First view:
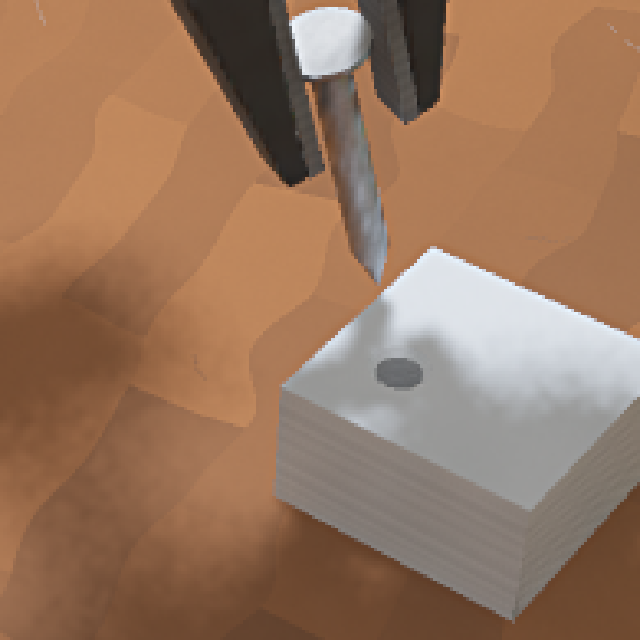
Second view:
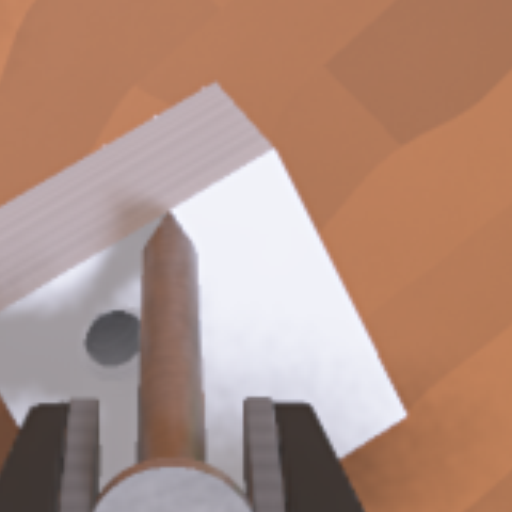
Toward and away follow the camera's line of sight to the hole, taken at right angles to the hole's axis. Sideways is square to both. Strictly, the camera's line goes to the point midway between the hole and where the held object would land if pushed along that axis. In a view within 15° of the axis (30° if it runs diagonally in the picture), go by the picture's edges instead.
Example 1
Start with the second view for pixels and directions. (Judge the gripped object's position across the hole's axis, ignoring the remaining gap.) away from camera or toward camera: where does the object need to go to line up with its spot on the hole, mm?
away from camera, 10.5 mm
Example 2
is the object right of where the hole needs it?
yes
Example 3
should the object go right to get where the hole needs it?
no
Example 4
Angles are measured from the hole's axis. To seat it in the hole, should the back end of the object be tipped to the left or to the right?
right
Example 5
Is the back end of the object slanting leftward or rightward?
It slants leftward.
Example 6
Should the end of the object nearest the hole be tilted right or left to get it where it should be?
left
